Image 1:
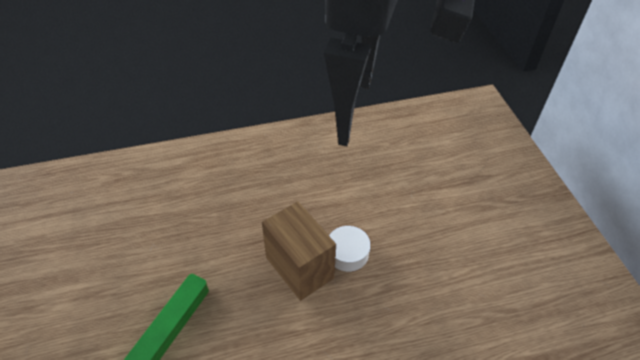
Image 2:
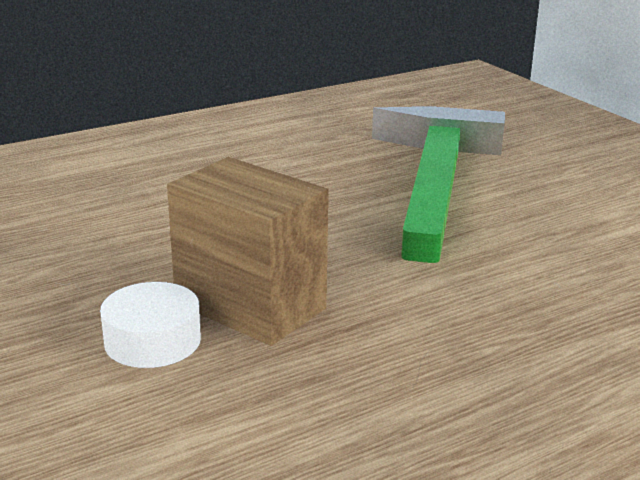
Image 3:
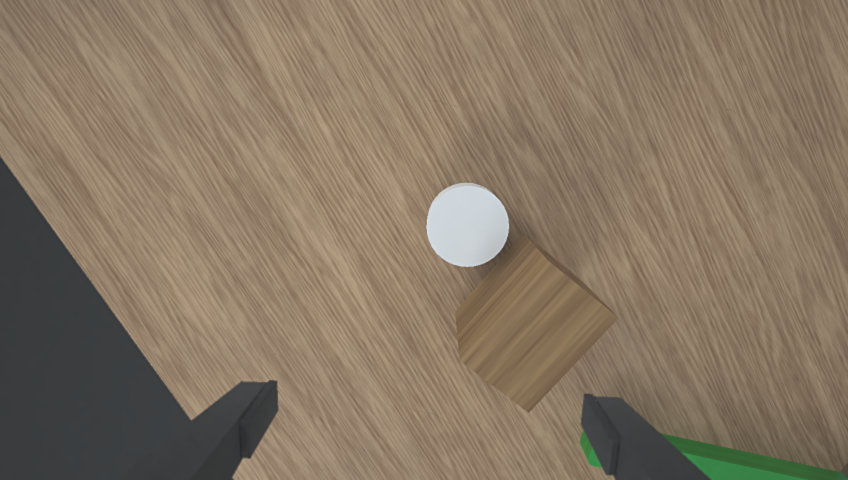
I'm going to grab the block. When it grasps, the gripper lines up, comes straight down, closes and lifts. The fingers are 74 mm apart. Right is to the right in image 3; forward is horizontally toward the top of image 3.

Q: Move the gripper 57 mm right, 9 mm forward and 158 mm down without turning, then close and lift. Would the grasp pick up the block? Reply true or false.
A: false

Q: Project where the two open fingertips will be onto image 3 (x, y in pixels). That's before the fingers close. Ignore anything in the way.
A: [470, 234] and [604, 239]

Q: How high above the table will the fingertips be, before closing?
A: 50 mm

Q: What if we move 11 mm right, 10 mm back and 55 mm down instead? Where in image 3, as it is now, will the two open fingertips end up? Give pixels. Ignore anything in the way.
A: [358, 340] and [565, 348]
